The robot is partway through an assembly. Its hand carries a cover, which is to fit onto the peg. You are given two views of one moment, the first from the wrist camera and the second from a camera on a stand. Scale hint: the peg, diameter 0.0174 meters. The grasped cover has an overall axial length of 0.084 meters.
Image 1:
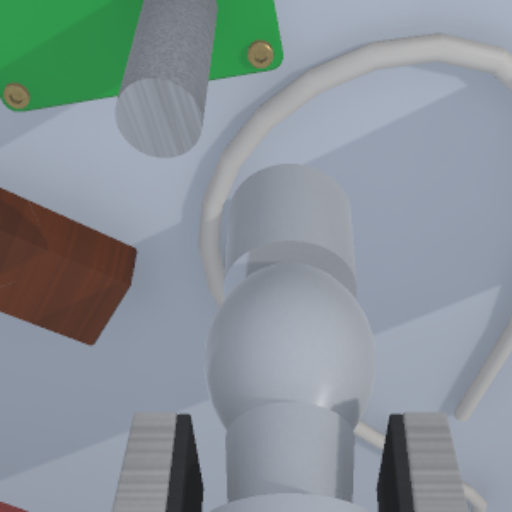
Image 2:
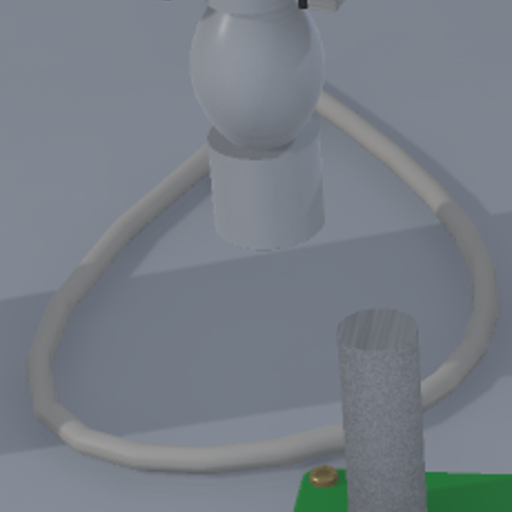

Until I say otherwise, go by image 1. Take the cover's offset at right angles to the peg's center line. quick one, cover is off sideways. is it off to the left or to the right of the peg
to the right
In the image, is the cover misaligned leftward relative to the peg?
No
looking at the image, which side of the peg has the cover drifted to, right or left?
right
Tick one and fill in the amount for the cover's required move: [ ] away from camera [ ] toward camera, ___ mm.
Toward camera, 5.8 mm
